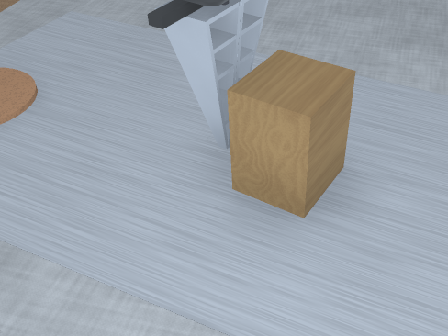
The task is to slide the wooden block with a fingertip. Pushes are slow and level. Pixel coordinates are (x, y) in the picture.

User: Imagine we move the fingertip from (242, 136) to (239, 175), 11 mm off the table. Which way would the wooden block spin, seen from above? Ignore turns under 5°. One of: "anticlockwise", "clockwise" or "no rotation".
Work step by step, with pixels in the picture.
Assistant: In the picture, it goes mostly down.
The center of mass is at (291, 132). Projected to the push's height, it's at (290, 163).
The push's line passes left of the center of mass.
Pushing down, left of the center of mass, turns it counterclockwise.
Answer: anticlockwise
